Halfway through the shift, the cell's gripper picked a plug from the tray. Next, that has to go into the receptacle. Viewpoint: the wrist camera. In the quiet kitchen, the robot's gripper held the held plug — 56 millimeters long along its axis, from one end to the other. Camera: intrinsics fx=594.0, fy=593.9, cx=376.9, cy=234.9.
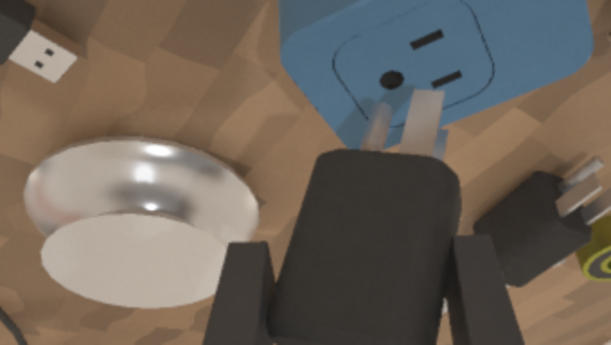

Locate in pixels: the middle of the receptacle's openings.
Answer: x=415, y=69

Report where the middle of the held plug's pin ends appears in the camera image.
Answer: x=409, y=109

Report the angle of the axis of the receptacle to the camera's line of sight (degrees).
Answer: 42 degrees

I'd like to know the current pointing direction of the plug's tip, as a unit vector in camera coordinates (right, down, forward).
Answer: [0.22, -0.88, 0.42]

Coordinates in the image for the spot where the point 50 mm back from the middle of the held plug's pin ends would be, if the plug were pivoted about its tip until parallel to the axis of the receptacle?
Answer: x=451, y=318

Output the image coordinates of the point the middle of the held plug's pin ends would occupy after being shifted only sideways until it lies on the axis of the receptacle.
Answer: x=422, y=101

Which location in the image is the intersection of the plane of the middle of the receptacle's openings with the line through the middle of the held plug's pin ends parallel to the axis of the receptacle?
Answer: x=403, y=77

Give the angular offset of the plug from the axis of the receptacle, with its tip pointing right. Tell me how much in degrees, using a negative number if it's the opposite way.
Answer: 21

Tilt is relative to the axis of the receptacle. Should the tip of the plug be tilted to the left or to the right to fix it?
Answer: The tip should be tilted to the left.

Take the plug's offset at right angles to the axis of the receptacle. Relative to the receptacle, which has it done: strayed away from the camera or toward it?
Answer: away

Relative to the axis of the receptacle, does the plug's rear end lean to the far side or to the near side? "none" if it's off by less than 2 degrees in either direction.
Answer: far side

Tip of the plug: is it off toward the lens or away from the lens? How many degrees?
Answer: Toward the lens, 4°

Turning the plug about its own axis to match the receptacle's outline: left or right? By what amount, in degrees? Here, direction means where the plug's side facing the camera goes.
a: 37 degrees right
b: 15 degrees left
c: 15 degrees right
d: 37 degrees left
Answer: b

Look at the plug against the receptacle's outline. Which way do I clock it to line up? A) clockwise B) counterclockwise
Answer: B
